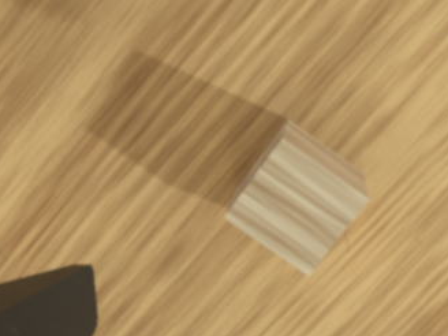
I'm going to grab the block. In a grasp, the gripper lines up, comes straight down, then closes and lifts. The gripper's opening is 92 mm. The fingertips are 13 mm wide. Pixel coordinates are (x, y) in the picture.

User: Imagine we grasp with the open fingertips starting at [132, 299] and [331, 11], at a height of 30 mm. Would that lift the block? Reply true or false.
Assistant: false
